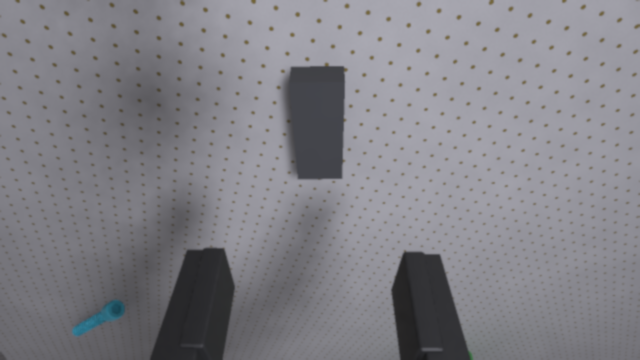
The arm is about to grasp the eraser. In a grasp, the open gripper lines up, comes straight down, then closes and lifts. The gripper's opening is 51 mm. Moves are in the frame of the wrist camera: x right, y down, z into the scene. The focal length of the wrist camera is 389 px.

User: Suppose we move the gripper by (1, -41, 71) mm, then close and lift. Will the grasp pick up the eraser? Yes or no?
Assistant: Yes
